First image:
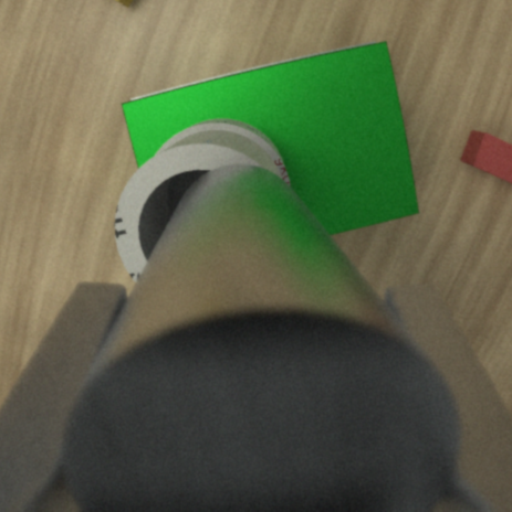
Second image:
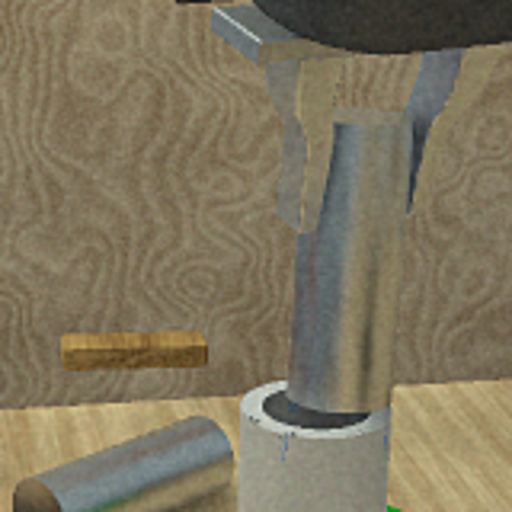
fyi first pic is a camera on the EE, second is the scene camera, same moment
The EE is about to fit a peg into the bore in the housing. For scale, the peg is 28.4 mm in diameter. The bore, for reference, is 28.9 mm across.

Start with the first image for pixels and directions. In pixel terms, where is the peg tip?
[239, 229]
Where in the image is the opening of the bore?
[202, 234]
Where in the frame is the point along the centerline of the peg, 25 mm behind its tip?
[243, 266]
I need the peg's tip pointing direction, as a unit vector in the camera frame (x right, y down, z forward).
[-0.05, -0.14, 0.99]
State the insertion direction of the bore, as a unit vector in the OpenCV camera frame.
[0.01, -0.18, 0.98]
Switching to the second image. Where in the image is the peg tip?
[338, 395]
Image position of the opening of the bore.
[316, 407]
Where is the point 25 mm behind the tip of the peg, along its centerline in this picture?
[345, 305]
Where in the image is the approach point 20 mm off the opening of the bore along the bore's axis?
[319, 336]
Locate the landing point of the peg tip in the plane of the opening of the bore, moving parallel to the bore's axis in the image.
[338, 399]
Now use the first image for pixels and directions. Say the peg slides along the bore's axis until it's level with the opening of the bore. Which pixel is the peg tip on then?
[240, 227]
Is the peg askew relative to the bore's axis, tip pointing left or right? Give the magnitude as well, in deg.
3° left
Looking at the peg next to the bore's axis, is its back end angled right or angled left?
right
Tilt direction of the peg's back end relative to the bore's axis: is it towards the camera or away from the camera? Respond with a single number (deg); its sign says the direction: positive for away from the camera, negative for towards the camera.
-3
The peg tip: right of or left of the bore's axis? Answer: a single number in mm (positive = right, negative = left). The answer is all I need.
8
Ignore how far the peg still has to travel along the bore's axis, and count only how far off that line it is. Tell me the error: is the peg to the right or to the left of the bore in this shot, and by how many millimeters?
To the right, 8 millimeters
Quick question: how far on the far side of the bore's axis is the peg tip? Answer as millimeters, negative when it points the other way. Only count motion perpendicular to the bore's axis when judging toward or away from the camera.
-4
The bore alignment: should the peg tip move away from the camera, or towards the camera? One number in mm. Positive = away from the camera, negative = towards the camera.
4
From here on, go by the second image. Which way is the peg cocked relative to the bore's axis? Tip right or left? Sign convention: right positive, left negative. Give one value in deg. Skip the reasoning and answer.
-1
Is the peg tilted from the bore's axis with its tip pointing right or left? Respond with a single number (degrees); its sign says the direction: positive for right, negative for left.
-1
